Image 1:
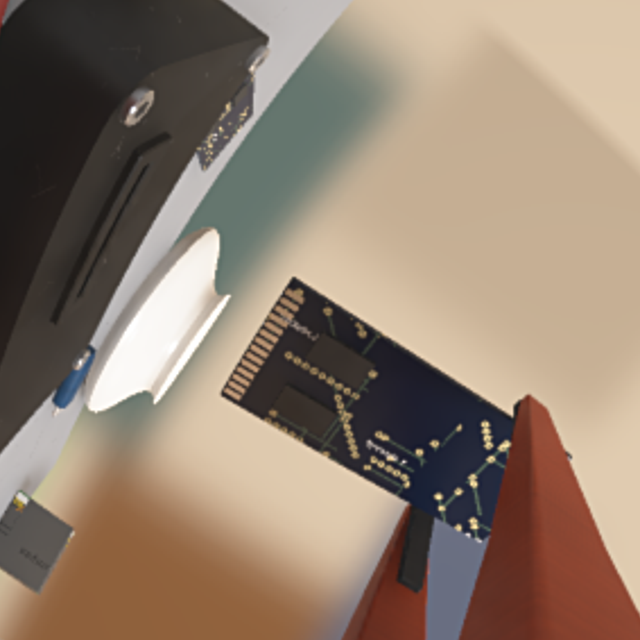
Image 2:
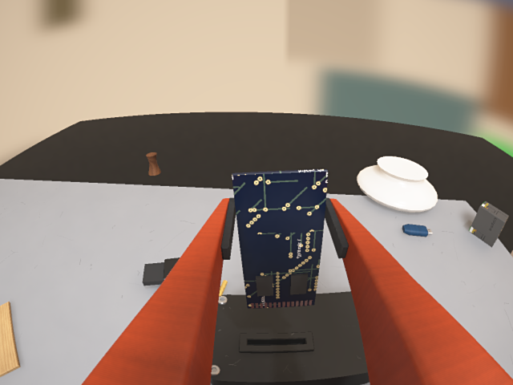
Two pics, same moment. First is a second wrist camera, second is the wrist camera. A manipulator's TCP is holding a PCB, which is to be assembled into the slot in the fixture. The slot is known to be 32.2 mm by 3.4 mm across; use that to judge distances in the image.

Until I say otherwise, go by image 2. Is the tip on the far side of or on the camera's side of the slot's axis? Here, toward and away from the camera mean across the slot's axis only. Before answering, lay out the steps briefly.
Image 2: tip at [281, 306], slot at [276, 341]
Image 1: tip at [253, 338], slot at [110, 235]
Let g be the gap along the axis, d the offset away from image 2's camera, and s the offset to the right in image 2
s ≈ -0.1 mm
In image 2 it looks 16.7 mm out along the axis: 0.45 g + 0.89 d = 16.7
In image 1 it looks 33.0 mm out along the axis: 0.97 g + 0.2 d + 0.1 s = 33.0
Solving: g = 33.7 mm, d = 1.7 mm
Answer: far side
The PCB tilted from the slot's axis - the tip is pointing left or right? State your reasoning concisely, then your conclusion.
Tip at [281, 306]
50 mm back along its center line: [280, 212]
If it were straight, that would be at [290, 217]
The difference has a component of 9.9 px left
At about 2.99 px/mm, that's 9.9 / 2.99 = 3.3 mm
Its back end leans asin(3.3 / 50) = 4° that way, so its tip points right
Answer: right
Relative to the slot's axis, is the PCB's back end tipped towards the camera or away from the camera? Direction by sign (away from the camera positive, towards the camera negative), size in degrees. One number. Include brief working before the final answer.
If it were straight, the PCB would be seen about 35° from end-on
It's seen about 38° from end-on
Its back end leans 38 - 35 = 3° away from the camera, so its tip points towards the camera
Answer: 3
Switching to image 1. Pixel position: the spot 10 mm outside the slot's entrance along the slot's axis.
[151, 266]
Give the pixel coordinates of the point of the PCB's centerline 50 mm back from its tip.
[467, 467]
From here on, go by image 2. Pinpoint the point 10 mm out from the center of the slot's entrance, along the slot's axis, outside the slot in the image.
[277, 333]
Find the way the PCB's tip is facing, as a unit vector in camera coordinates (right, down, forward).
[0.06, 0.89, 0.44]
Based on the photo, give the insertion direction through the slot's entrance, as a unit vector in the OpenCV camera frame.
[0.00, 0.86, 0.50]
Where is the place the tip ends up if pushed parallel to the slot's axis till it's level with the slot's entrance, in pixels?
[276, 339]
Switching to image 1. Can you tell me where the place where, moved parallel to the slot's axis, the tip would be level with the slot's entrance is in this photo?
[114, 232]
